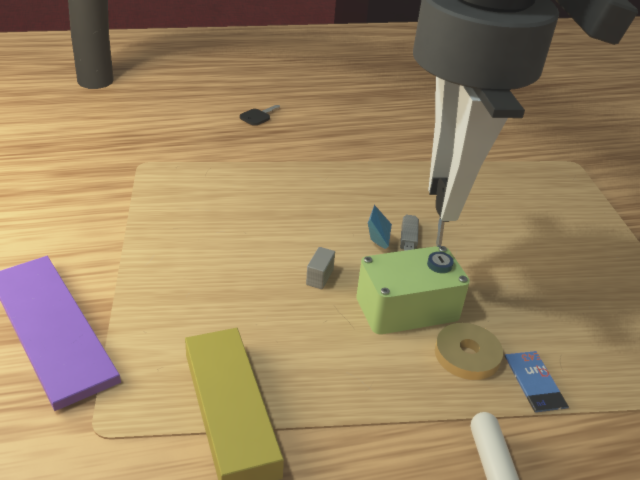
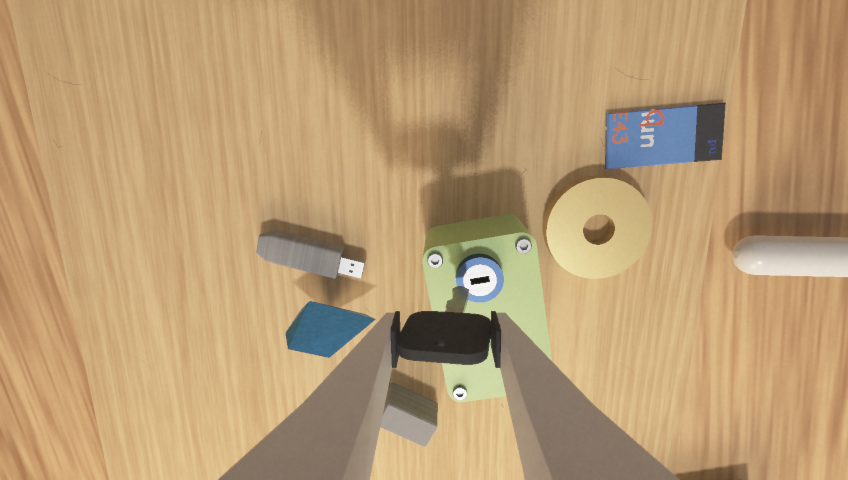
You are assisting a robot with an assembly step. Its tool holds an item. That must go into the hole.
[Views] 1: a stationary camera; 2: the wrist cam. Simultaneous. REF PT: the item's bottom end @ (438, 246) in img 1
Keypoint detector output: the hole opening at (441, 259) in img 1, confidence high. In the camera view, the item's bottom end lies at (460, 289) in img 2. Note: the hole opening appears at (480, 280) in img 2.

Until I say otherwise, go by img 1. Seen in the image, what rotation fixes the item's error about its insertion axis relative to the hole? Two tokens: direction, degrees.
anticlockwise 9.3

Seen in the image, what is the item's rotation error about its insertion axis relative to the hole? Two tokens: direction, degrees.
clockwise 9.3

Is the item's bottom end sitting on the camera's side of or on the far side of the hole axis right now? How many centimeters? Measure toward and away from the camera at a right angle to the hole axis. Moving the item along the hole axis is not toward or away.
far side, 0.70 cm

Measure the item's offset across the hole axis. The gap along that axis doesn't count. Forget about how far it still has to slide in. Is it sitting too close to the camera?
No

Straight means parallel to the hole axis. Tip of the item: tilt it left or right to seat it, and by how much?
Left by 4.5°

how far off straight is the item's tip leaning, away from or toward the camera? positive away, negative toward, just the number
-7.9°
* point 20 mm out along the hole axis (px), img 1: (445, 238)
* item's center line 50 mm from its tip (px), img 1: (445, 187)
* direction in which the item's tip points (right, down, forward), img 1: [-0.03, 0.87, 0.49]
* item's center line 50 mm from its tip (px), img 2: (440, 351)
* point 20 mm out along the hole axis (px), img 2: (484, 298)
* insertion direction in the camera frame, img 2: [0.04, -0.25, 0.97]
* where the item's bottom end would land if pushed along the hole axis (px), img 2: (459, 283)
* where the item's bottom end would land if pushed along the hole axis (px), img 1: (436, 252)
